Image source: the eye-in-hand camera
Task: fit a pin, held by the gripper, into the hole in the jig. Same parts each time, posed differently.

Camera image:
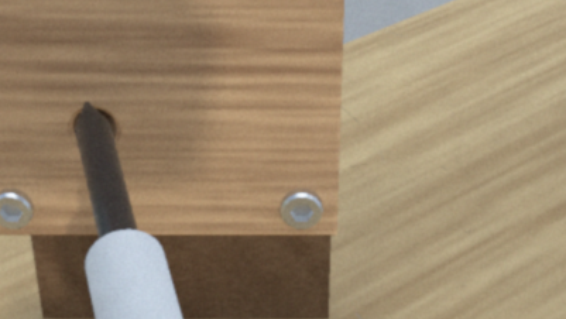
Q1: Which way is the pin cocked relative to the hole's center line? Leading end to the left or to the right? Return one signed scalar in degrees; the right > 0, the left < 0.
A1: -14

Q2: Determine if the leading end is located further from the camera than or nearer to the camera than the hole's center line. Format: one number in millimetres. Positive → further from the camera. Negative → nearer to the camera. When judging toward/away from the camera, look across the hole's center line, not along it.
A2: -4.0

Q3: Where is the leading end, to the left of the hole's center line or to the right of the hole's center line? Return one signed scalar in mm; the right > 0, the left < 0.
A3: -1.9
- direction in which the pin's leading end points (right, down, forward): [-0.23, -0.65, 0.73]

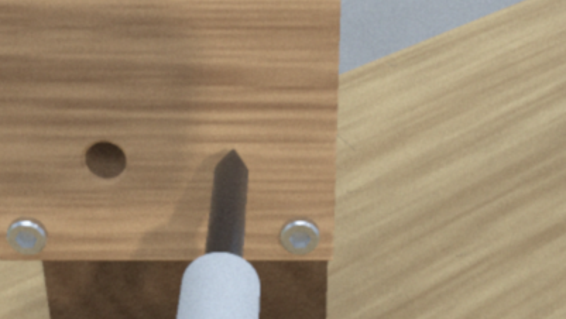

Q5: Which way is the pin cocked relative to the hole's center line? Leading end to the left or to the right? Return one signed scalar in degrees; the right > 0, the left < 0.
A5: 1

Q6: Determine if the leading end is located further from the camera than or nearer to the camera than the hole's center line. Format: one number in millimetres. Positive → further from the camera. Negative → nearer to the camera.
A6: -8.5

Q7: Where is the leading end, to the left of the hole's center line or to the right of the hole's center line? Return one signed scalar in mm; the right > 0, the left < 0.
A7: 18.8

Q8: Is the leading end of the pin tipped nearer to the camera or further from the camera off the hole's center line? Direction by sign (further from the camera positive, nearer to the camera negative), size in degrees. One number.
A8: 3
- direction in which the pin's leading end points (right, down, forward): [0.01, -0.57, 0.82]

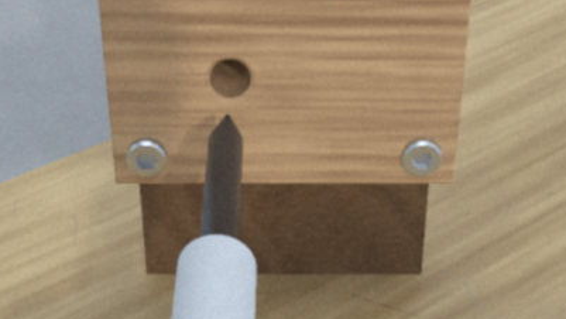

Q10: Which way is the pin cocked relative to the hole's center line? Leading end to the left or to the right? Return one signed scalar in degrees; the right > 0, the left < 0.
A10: 0

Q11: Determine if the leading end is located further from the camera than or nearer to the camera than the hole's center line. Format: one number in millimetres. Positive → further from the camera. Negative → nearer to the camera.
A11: 0.0

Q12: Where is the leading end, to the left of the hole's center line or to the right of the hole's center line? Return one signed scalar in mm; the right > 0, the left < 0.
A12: 0.0

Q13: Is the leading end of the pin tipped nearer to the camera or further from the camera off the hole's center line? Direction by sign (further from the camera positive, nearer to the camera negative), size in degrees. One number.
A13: 0
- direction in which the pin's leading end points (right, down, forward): [0.00, -0.63, 0.77]

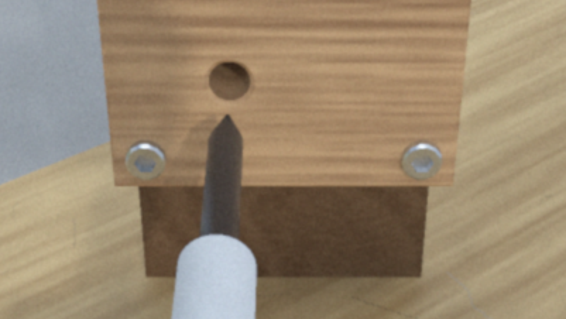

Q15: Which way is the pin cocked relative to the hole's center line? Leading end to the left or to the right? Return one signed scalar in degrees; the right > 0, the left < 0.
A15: 0

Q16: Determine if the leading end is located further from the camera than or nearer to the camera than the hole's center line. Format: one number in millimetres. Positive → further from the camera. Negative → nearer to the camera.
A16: -0.1

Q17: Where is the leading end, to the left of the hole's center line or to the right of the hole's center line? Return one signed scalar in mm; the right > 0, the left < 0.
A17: 0.1

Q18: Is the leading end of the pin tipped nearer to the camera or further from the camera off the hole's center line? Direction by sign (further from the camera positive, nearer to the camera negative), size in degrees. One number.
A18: 0
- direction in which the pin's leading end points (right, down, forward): [0.00, -0.63, 0.77]

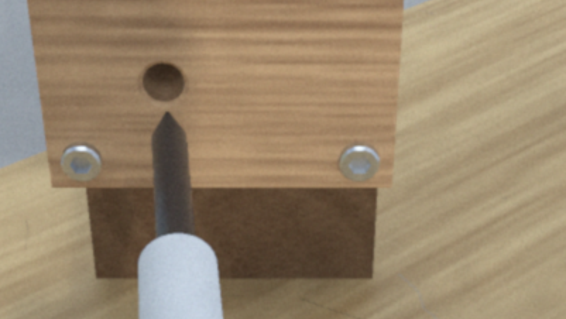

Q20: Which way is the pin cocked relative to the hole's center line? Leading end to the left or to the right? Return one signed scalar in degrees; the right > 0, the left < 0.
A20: -6

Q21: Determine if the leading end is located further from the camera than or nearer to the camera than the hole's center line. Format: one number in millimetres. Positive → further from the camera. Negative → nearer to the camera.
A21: -0.7

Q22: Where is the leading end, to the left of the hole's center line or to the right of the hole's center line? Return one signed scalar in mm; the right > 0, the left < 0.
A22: 1.3
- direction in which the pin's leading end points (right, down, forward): [-0.10, -0.64, 0.76]

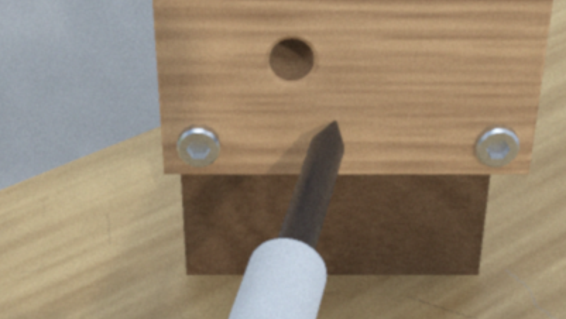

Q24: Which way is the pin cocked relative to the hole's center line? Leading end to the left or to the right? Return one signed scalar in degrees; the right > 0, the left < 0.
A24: 10

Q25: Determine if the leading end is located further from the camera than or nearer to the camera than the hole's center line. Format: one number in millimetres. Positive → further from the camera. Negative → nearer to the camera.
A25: 9.7

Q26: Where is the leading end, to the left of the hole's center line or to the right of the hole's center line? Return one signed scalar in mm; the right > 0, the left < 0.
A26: 5.8
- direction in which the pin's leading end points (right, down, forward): [0.18, -0.62, 0.76]

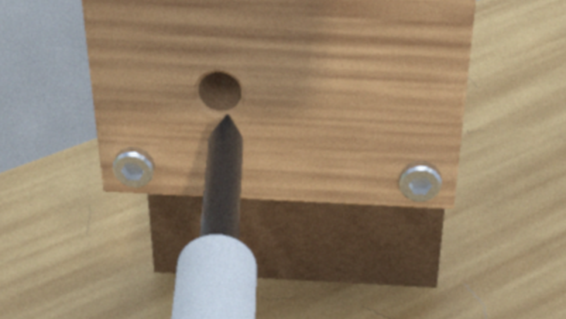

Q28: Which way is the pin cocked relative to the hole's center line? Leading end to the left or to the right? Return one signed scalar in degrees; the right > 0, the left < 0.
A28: -5

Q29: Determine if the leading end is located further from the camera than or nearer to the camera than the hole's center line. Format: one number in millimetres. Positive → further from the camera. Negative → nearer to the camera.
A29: 1.8

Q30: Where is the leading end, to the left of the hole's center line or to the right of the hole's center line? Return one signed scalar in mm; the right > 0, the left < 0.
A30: 1.9

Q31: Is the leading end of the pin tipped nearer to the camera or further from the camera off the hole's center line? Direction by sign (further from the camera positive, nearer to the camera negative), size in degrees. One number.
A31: 4
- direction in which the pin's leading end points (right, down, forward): [0.00, -0.63, 0.77]
